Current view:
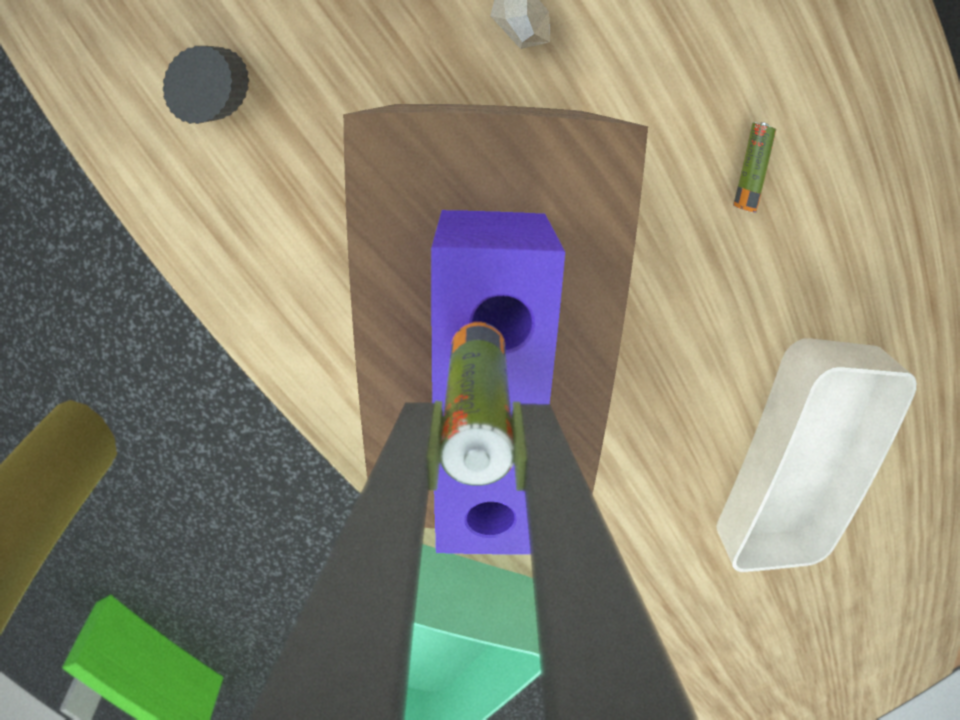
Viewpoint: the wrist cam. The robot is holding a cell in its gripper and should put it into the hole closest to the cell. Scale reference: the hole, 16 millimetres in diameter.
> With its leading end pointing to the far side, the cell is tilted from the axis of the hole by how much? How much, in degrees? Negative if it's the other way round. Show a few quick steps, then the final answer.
Leading end at [478, 346]
50 mm back along its center line: [477, 457]
If it were straight, that would be at [479, 465]
The difference has a component of 8.0 px to the near side
At about 4.14 px/mm, that's 8.0 / 4.14 = 1.9 mm
Its back end leans asin(1.9 / 50) = 2° that way, so its leading end points to the far side
=> 2

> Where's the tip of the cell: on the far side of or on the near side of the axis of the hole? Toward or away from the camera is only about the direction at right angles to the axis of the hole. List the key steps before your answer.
Leading end at [478, 346], hole at [502, 324]
Gap along the axis ≈ 0.4 mm
Pushed straight in, it lands at [478, 345]
Its miss has a component of 20.1 px to the far side
Scale that way ≈ 3.4 px/mm
Offset = 20.1 / 3.4 = 5.9 mm
=> far side

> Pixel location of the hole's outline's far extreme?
[503, 351]

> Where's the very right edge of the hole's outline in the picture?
[532, 323]

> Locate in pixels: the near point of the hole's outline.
[501, 296]

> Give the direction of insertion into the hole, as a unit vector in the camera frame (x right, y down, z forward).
[-0.01, -0.47, 0.88]
